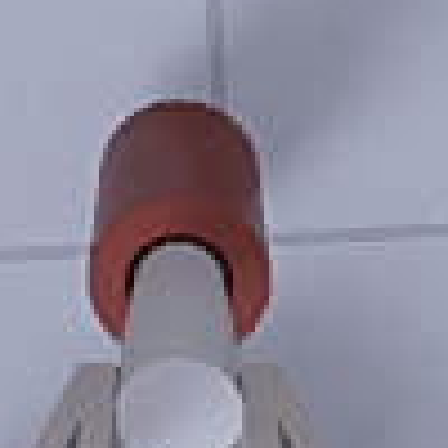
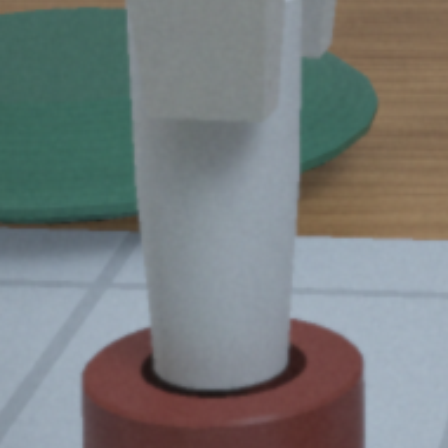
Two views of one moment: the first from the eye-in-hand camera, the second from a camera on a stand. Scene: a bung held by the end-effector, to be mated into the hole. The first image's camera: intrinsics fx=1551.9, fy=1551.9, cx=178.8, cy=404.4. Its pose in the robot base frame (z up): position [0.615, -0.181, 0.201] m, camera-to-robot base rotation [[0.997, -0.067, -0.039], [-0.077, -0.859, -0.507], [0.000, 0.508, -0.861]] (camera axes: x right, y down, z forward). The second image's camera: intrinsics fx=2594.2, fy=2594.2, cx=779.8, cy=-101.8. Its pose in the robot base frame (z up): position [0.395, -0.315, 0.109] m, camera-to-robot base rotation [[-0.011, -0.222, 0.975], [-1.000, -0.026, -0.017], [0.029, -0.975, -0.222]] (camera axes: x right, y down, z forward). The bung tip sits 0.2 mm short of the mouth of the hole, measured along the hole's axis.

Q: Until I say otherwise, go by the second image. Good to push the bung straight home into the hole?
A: Yes. It's lined up and straight, so slide it straight in.
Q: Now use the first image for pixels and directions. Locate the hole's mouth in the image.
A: (179, 283)
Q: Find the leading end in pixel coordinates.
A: (179, 282)
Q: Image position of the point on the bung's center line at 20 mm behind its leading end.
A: (179, 356)
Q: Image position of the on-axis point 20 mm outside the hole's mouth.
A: (179, 357)
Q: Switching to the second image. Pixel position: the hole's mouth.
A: (224, 364)
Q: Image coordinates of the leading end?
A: (221, 363)
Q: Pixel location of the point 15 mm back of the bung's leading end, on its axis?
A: (218, 200)
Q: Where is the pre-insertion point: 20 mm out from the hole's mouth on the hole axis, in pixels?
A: (219, 147)
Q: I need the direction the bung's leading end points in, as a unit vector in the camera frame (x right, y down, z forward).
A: [-0.03, 0.97, 0.22]
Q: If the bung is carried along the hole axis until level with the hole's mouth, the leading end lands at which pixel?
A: (221, 364)
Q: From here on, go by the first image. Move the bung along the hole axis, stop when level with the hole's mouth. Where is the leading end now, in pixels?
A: (179, 282)
